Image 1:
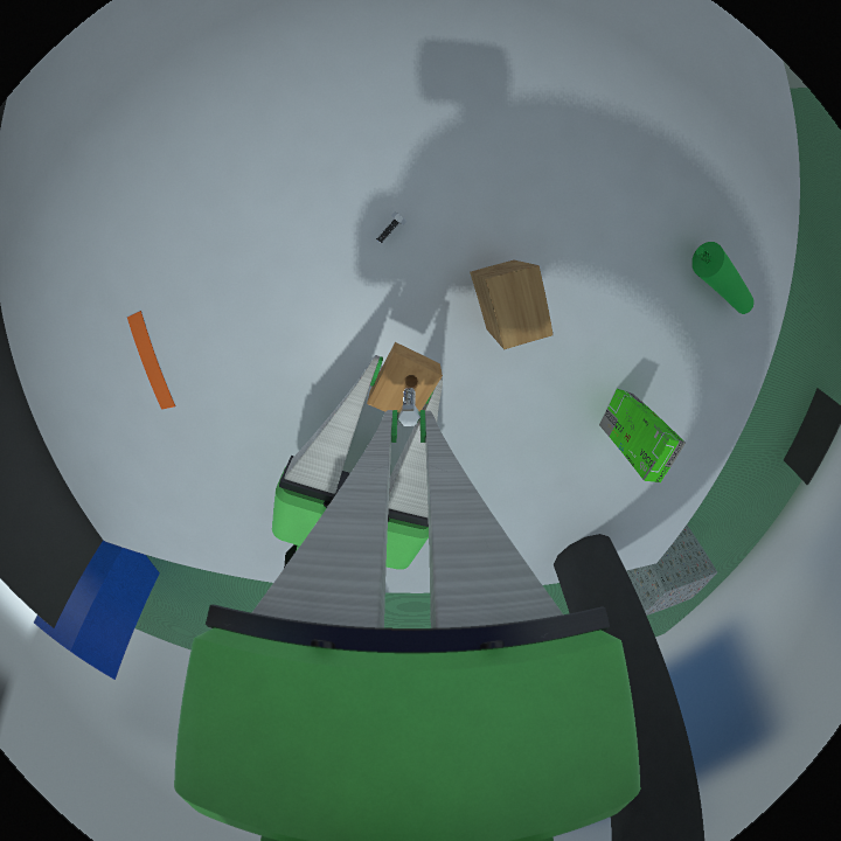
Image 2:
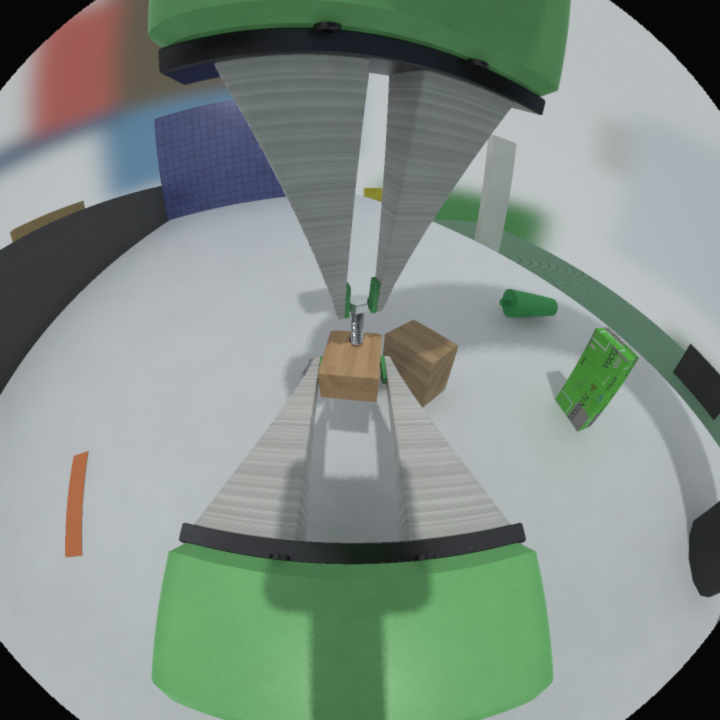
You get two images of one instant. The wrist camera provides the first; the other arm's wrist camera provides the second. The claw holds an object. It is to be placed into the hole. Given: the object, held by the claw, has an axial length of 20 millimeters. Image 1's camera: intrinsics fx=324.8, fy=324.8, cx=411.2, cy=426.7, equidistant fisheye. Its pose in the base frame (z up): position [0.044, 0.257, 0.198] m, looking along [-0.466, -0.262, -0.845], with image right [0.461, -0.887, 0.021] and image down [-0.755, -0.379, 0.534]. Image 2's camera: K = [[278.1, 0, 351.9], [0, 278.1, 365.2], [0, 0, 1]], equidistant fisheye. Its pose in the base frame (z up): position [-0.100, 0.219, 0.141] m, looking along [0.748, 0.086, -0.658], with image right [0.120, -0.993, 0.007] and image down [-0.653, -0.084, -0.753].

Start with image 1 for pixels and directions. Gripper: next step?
Tilt the object's rear end 2 degrees toward the viewer, pivoting on its tip. Move the object 0.9 mm to the right and 4.0 mm toward the viewer. Then slide it straight in.
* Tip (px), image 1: [409, 392]
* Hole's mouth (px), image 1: [411, 381]
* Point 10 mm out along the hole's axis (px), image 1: [411, 392]
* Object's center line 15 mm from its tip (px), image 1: [408, 411]
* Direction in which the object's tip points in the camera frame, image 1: [0.01, -0.59, 0.81]
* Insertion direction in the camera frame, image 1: [0.00, -0.56, 0.83]
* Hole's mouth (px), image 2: [355, 338]
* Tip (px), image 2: [357, 341]
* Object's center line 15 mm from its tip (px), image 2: [357, 310]
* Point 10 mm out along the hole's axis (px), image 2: [355, 319]
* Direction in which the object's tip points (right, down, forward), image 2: [0.00, 0.70, 0.71]
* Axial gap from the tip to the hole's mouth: 1.9 mm
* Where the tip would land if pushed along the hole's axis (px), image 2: [357, 344]
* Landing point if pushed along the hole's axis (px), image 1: [409, 390]
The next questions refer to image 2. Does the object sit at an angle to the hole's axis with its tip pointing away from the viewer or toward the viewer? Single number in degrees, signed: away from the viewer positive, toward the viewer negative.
2
